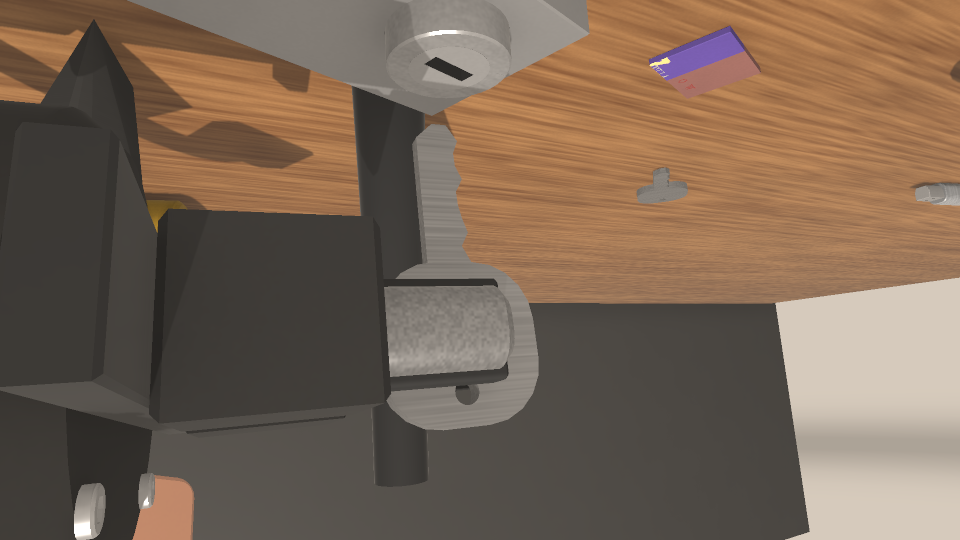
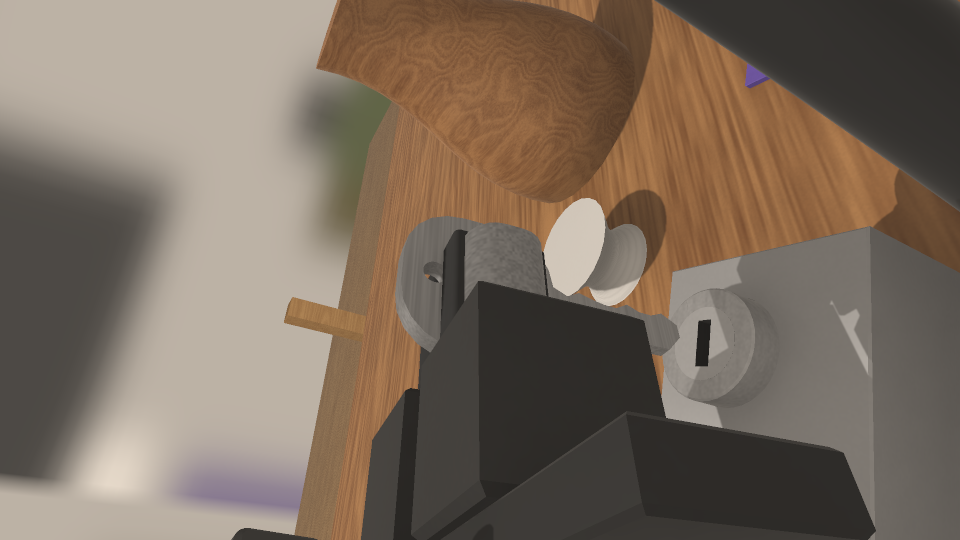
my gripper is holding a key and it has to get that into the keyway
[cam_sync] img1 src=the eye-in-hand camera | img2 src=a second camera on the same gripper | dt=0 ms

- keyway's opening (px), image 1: (449, 69)
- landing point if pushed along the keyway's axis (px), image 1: (433, 73)
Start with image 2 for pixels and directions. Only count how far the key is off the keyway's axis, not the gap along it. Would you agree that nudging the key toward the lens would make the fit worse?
Yes
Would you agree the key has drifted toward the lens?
Yes
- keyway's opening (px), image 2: (703, 343)
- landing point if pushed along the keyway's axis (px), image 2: (715, 348)
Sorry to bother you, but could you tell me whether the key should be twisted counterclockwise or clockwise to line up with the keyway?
Clockwise
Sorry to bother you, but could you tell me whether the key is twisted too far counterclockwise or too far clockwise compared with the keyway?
Counterclockwise
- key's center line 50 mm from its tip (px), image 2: (413, 274)
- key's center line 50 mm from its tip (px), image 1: (465, 412)
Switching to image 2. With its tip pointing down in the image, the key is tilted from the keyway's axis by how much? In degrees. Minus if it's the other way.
-4
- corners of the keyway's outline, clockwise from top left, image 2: (698, 320), (711, 319), (708, 366), (695, 366)
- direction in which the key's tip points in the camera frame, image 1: [-0.11, -0.96, 0.27]
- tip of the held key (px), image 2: (673, 334)
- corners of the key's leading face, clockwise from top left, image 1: (431, 123), (445, 125), (441, 132), (427, 131)
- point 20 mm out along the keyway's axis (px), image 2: (624, 317)
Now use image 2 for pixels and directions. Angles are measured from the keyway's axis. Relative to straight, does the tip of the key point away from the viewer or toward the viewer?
toward
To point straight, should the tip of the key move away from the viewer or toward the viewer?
away
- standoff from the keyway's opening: 10.7 mm
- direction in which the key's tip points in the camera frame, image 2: [0.93, 0.23, 0.30]
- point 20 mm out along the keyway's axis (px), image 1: (455, 174)
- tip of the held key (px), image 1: (436, 128)
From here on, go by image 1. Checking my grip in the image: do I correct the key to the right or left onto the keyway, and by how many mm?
Right, 2.9 mm
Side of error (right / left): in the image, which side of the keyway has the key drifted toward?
Left
